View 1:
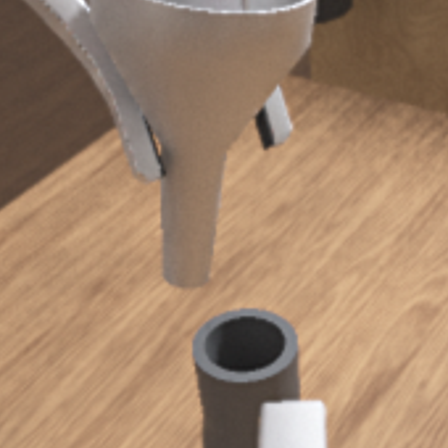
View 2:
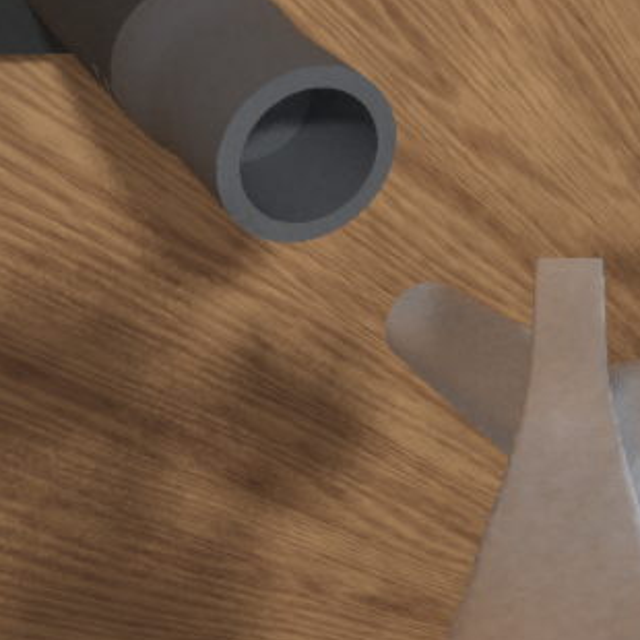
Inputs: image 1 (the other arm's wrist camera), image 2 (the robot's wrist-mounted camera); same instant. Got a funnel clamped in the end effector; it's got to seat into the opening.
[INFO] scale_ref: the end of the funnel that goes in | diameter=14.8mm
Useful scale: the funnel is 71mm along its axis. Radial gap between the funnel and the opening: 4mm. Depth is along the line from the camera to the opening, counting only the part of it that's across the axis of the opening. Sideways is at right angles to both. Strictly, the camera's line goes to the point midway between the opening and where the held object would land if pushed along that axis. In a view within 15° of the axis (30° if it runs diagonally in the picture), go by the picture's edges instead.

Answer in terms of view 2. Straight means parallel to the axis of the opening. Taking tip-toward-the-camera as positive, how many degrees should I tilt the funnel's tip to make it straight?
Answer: 9 degrees
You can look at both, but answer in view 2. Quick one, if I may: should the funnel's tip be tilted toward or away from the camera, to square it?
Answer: Toward
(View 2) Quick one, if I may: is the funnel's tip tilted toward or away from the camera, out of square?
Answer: Away
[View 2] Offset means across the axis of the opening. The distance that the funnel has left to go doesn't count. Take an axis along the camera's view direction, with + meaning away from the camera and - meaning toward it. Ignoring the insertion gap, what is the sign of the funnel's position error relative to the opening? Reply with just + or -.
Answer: +
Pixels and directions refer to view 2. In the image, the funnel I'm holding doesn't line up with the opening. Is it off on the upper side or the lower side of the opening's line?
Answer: lower
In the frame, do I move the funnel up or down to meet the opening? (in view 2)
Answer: up
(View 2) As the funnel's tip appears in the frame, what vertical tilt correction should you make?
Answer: Tip tilted up
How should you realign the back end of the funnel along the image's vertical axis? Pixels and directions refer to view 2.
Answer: Tilt it down
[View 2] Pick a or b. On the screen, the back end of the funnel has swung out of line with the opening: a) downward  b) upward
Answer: b
